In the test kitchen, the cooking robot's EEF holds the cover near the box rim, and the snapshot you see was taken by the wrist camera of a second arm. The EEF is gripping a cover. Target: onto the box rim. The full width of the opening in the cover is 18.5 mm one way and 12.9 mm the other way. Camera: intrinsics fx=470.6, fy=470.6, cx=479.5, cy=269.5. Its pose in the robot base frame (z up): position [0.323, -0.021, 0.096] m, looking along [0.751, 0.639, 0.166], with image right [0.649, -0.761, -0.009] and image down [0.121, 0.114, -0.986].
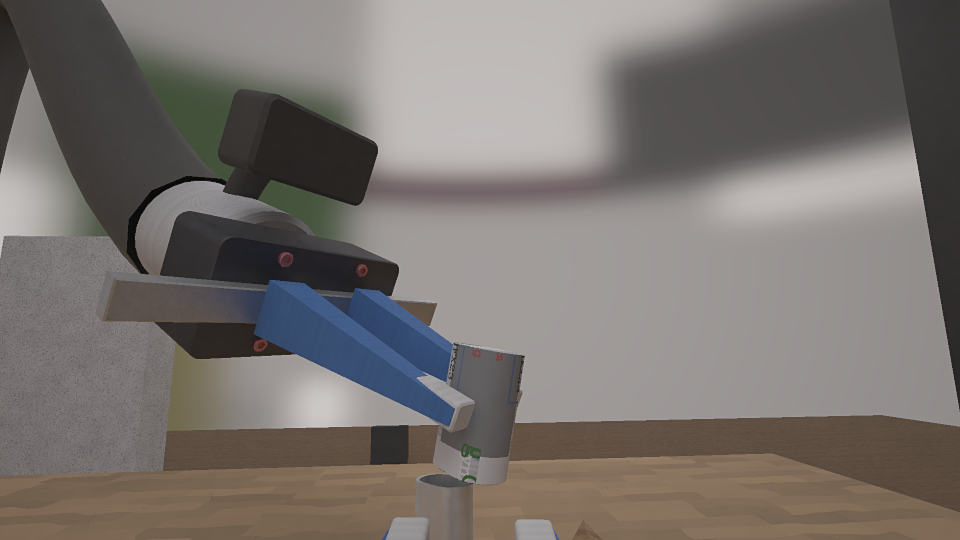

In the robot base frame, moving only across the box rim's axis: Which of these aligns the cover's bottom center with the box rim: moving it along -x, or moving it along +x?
-x

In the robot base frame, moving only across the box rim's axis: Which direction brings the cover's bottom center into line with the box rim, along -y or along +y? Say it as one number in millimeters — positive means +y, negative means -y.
+5

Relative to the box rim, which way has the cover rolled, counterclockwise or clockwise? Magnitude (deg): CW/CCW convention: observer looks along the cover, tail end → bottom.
11° clockwise

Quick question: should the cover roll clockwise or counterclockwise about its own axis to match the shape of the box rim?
counterclockwise

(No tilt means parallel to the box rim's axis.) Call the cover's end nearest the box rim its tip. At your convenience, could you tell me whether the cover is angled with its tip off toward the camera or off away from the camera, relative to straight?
Away

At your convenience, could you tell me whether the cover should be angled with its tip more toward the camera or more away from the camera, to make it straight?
Toward

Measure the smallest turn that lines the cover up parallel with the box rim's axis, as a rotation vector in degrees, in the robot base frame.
[-9, -4, 0]

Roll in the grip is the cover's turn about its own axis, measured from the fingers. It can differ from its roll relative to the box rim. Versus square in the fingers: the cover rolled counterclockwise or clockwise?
clockwise

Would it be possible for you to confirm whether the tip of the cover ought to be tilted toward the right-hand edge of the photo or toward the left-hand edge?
It ought to be tilted toward the right-hand edge.

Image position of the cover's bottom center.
[468, 470]

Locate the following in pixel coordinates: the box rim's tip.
[444, 480]

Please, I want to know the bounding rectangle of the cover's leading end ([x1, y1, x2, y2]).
[433, 457, 506, 485]

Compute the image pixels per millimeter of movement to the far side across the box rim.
1.0

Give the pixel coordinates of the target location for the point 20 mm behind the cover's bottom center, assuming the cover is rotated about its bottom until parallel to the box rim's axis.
[468, 395]

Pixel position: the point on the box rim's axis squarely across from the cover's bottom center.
[444, 471]

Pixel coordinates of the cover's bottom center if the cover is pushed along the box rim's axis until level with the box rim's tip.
[468, 479]
